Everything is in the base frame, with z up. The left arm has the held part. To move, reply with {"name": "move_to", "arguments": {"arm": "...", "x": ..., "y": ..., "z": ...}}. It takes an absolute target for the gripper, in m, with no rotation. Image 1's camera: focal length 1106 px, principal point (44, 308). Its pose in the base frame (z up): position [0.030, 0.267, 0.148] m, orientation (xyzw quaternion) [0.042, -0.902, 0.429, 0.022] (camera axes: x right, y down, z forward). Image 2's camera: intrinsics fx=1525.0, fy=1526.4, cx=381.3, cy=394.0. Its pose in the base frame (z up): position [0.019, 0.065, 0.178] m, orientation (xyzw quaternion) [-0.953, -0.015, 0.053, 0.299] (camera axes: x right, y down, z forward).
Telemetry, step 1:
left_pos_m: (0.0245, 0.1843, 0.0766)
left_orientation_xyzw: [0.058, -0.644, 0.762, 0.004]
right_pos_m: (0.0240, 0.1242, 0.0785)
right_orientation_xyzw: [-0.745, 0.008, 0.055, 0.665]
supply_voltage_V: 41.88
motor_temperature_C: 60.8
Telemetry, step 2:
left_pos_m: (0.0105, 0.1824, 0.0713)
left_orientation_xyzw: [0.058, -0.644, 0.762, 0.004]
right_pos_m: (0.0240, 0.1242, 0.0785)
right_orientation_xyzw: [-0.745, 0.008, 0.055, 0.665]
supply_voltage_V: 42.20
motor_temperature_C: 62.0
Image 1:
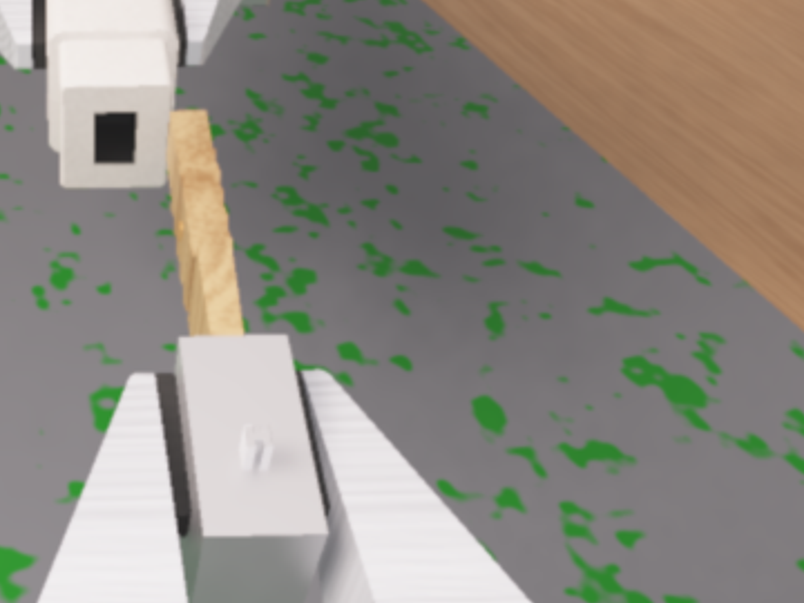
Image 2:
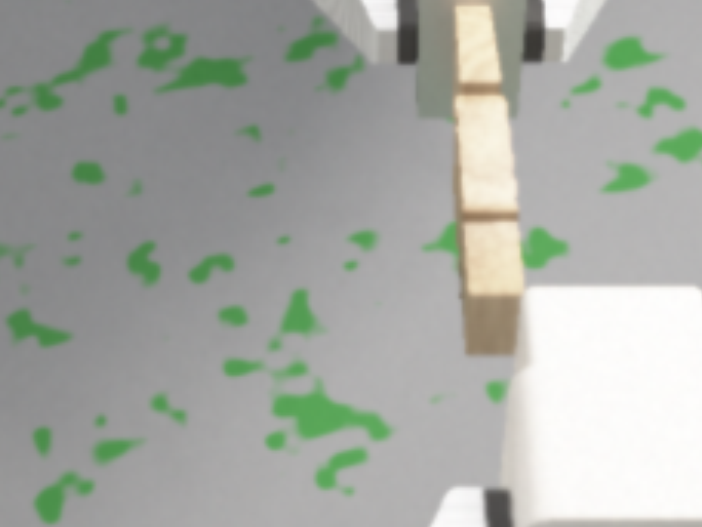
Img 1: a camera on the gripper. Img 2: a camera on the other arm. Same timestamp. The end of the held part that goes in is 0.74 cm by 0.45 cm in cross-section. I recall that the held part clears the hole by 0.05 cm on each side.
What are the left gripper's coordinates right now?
(0.0105, 0.1824, 0.0713)
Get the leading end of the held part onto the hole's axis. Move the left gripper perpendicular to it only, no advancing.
{"name": "move_to", "arguments": {"arm": "left", "x": 0.0192, "y": 0.1827, "z": 0.0684}}
